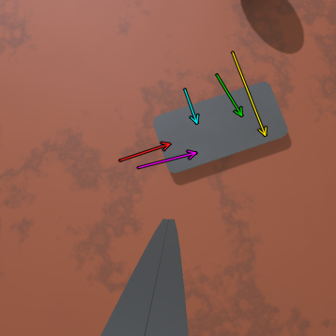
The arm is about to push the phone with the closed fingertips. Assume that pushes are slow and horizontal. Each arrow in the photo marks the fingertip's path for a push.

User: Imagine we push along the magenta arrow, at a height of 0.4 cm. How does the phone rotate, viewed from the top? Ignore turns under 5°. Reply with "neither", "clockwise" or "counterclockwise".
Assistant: counterclockwise
